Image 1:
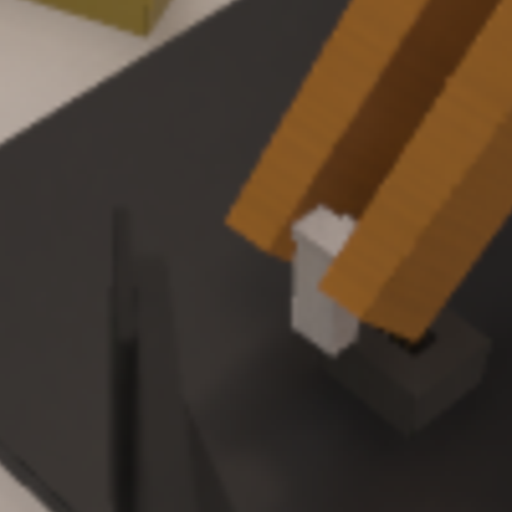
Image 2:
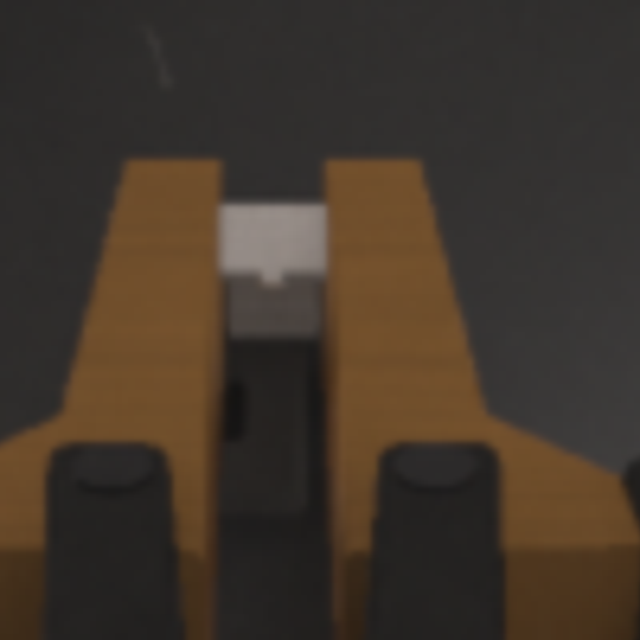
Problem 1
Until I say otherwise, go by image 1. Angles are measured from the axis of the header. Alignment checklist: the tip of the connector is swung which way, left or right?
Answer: right
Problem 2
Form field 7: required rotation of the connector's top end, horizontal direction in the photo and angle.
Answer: Right, 3.5°
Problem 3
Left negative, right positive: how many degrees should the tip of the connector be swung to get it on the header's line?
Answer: -3.5°
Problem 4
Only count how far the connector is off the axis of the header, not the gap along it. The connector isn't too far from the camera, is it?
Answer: No, it isn't.
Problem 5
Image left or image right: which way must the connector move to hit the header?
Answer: Image right
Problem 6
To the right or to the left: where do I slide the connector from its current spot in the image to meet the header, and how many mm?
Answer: To the right, 9 mm
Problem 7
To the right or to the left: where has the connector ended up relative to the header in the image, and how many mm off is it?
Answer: To the left, 9 mm
